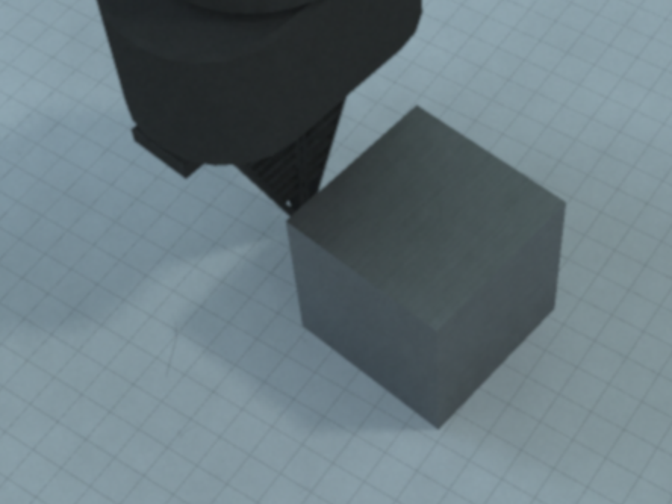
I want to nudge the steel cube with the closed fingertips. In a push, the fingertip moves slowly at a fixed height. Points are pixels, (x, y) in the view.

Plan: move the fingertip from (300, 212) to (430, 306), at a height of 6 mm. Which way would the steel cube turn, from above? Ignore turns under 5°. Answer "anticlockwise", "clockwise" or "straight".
straight
